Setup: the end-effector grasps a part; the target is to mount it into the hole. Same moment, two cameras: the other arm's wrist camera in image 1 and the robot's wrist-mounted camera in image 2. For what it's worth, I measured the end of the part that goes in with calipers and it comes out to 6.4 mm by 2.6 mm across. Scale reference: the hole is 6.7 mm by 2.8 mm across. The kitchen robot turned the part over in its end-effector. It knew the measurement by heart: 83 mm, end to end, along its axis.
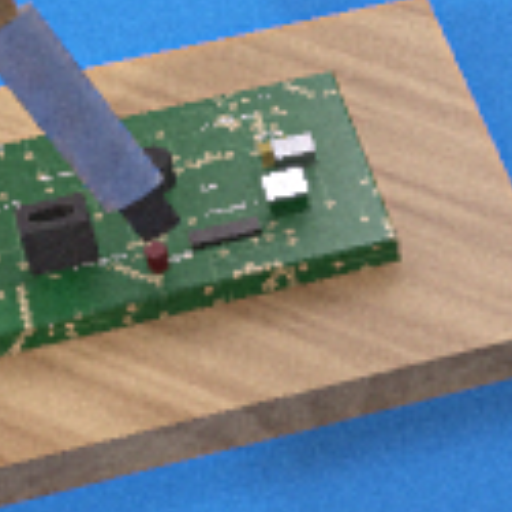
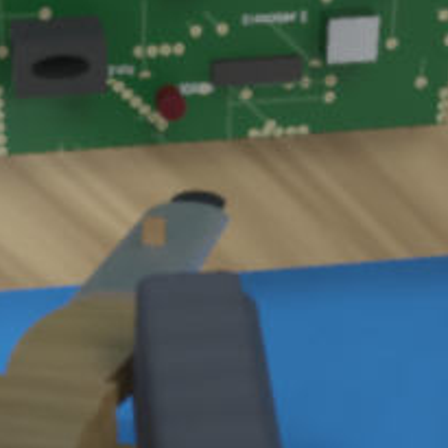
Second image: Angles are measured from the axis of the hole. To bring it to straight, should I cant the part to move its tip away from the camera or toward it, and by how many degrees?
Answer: Tip toward the camera, 16.3°
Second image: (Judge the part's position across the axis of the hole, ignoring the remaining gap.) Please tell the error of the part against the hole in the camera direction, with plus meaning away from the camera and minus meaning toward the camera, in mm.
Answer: +18.6 mm
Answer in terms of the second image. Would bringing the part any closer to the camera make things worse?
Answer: No
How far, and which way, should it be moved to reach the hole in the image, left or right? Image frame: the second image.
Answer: 10.0 mm left
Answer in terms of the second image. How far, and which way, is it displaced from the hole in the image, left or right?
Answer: 10.0 mm right
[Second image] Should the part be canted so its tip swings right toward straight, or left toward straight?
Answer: Left
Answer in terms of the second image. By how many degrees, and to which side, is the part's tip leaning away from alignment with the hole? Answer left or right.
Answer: 16.9 degrees, right
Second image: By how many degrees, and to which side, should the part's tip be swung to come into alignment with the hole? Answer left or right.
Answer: 16.9 degrees, left
